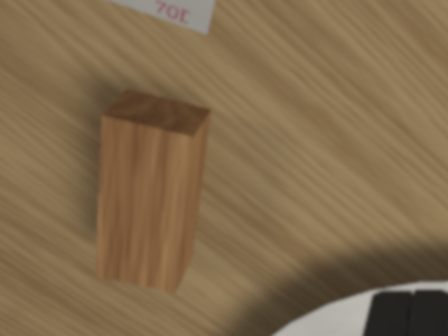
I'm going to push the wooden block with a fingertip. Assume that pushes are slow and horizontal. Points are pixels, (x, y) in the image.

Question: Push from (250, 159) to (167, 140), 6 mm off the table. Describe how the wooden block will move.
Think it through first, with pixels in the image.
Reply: In the image, it goes mostly left.
The center of mass is at (152, 195). Projected to the push's height, it's at (157, 187).
The push's line passes above the center of mass.
Pushing left, above the center of mass, turns it counterclockwise.
Answer: It slides, and turns counterclockwise by about 25° (seen from above).
